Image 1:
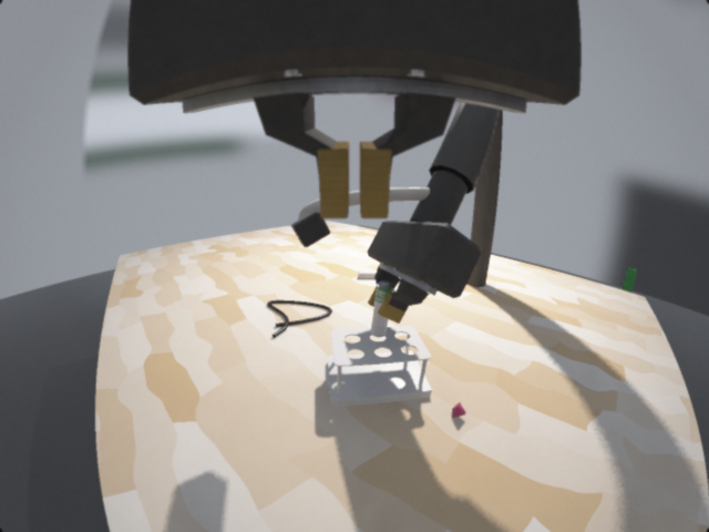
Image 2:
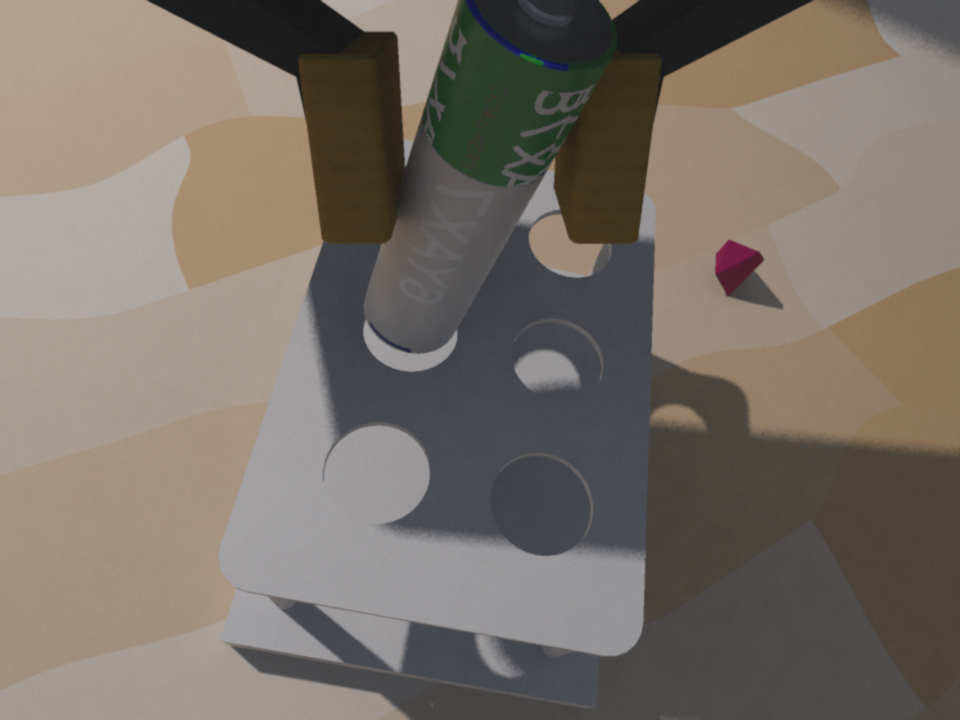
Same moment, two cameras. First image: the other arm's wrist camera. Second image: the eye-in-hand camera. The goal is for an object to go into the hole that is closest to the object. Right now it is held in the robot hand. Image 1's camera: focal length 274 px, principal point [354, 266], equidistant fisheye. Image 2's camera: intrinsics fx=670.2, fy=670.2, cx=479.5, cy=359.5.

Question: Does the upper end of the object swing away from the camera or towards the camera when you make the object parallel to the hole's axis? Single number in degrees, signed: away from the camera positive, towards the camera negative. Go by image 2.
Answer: -1
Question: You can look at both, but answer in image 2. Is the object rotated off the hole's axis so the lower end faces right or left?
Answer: Left
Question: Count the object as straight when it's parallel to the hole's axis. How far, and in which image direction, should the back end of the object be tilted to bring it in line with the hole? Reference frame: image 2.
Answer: 11° to the left
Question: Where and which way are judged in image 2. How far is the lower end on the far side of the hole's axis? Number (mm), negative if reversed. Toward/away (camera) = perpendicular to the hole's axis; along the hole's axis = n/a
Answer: 0
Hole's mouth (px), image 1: [377, 337]
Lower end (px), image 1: [378, 332]
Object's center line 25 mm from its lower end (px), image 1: [380, 315]
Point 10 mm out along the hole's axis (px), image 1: [378, 329]
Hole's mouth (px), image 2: [410, 329]
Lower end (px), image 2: [411, 312]
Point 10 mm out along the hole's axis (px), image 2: [413, 302]
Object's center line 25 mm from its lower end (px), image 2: [446, 231]
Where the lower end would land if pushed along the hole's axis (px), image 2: [409, 329]
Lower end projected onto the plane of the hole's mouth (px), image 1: [377, 337]
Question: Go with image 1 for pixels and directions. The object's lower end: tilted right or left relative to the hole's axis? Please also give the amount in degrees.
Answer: 4 degrees left
